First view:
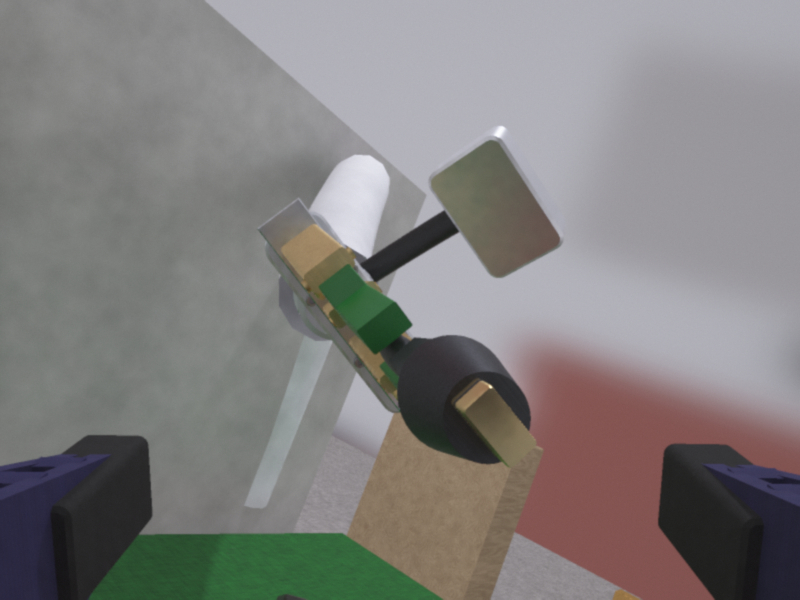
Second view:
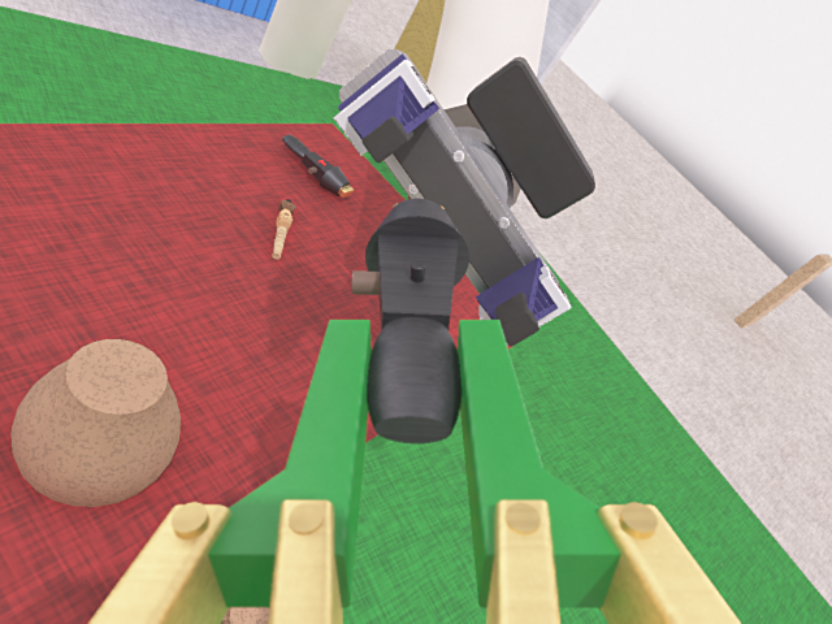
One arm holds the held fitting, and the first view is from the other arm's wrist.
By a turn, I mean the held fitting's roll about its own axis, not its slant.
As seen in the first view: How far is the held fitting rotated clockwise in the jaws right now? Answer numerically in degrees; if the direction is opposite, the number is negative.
-3

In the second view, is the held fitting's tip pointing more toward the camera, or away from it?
Away

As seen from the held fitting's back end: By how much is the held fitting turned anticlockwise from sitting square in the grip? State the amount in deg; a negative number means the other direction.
-3

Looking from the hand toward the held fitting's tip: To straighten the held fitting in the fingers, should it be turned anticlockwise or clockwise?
Anticlockwise

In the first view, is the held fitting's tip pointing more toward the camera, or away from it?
Toward
